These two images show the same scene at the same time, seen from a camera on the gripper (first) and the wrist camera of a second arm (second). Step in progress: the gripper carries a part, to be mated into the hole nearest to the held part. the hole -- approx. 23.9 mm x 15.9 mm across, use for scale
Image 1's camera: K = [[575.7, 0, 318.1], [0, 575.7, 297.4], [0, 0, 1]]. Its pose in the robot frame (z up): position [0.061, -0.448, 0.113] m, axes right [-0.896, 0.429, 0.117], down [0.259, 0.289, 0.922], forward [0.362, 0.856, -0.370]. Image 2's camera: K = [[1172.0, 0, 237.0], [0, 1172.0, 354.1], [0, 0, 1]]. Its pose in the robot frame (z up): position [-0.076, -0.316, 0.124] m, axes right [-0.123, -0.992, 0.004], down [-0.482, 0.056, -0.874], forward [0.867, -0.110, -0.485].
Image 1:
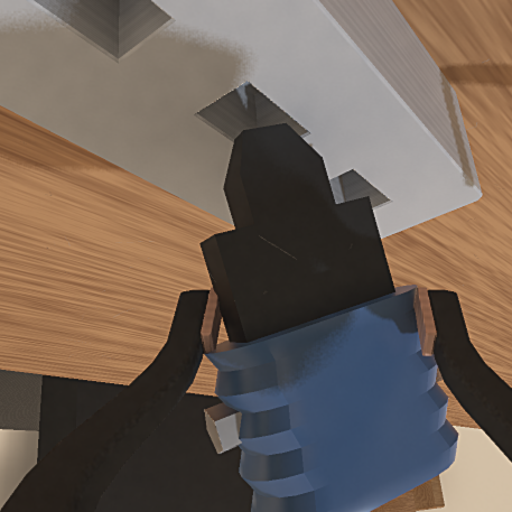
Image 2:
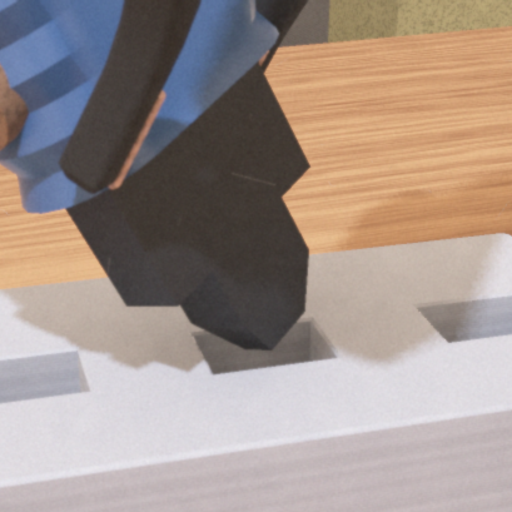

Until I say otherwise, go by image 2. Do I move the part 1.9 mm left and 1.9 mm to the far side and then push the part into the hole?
No. Swing the part's rear end 27° right and 3° to the far side, pivoting on its leading end. Turn it 35° clockwise, as seen from its rear end. Then make that move, and slide it straight in.
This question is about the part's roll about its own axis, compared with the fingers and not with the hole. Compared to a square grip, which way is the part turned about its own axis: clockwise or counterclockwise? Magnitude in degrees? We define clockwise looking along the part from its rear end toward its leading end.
clockwise, 26°
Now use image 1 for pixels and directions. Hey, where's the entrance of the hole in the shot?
x=254, y=124
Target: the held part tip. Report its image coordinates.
x=260, y=131
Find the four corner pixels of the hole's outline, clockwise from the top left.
x=196, y=114, x=247, y=82, x=308, y=133, x=260, y=159
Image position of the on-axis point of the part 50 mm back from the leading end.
x=317, y=329
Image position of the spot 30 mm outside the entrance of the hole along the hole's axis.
x=264, y=231
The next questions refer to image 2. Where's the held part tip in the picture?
x=275, y=330
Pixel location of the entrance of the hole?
x=264, y=344
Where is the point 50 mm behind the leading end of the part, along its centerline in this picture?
x=144, y=97
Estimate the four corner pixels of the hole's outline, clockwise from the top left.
x=193, y=333, x=310, y=318, x=338, y=356, x=213, y=373
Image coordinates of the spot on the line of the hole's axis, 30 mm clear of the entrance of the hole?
x=267, y=195
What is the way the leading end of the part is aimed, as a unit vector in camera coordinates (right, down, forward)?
[0.45, 0.76, 0.46]
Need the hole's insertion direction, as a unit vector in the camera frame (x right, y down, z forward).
[0.00, 0.87, 0.49]
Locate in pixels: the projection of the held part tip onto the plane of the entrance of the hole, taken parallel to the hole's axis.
x=274, y=349
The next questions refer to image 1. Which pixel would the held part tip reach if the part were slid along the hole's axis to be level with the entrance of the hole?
x=258, y=117
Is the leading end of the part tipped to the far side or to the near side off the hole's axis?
near side
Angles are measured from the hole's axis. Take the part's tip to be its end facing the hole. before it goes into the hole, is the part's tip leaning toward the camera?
yes
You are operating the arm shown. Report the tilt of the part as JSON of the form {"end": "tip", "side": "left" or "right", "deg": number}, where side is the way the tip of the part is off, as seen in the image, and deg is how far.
{"end": "tip", "side": "left", "deg": 11}
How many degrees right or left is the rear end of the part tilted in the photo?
11° right.
